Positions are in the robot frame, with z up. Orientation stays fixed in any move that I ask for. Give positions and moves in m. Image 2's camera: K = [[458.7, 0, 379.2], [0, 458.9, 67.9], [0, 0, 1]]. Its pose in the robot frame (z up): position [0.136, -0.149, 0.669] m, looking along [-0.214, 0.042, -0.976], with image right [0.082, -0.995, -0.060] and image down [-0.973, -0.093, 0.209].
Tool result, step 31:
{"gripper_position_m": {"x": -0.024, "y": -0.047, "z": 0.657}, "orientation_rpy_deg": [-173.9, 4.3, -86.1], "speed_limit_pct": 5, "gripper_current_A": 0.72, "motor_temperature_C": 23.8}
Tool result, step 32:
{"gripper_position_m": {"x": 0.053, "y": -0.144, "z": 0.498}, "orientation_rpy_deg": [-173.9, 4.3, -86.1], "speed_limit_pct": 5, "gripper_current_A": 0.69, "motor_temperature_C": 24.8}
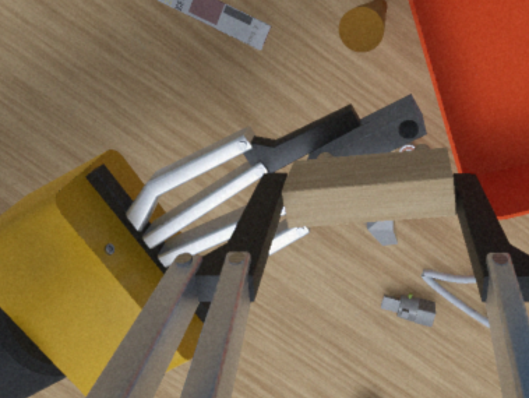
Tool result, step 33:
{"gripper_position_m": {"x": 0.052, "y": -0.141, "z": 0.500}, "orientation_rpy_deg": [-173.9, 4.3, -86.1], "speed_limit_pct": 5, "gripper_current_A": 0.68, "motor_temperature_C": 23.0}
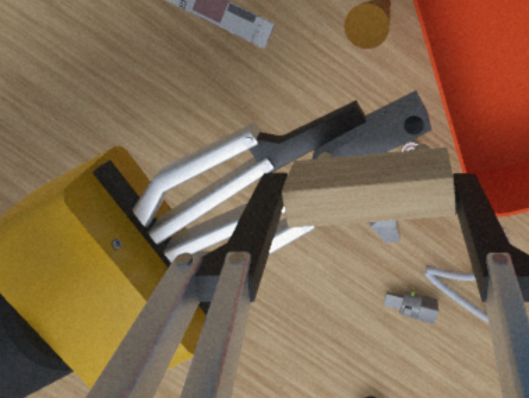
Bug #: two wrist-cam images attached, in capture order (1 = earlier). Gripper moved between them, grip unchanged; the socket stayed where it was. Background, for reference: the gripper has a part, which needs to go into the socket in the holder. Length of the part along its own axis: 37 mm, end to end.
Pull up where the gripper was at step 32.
{"x": 0.053, "y": -0.144, "z": 0.498}
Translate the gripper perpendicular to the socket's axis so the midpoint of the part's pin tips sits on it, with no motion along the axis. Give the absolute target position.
{"x": 0.055, "y": -0.139, "z": 0.500}
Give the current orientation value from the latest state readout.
[-173.9, 4.3, -86.1]
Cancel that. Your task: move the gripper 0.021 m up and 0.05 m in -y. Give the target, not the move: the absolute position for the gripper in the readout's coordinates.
{"x": 0.052, "y": -0.191, "z": 0.521}
